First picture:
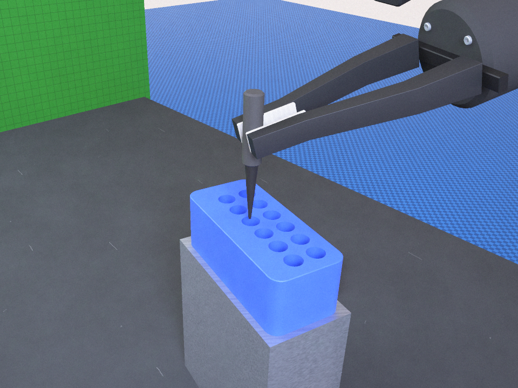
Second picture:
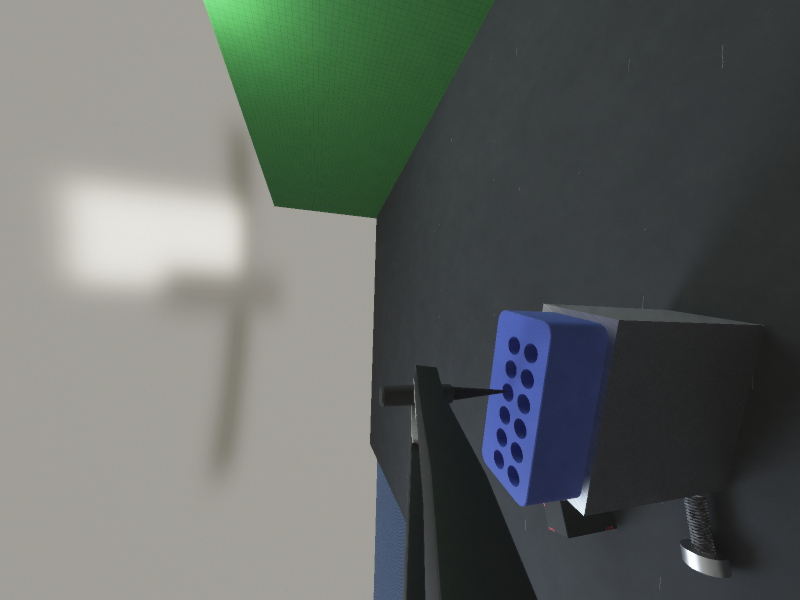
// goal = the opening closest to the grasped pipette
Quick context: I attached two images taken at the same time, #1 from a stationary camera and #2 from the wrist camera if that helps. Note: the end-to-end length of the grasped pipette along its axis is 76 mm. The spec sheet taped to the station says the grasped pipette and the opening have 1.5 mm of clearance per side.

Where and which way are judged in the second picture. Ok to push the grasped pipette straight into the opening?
Yes. It's lined up and straight, so slide it straight in.
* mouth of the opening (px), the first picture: [250, 221]
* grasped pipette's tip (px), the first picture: [249, 218]
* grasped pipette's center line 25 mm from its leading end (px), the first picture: [251, 179]
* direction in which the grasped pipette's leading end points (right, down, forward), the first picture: [-0.03, 0.87, 0.49]
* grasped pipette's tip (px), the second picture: [504, 391]
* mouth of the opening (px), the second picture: [507, 392]
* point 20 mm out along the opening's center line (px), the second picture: [477, 393]
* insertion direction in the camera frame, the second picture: [0.96, 0.05, 0.27]
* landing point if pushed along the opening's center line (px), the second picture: [507, 391]
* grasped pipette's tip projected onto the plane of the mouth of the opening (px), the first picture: [249, 220]
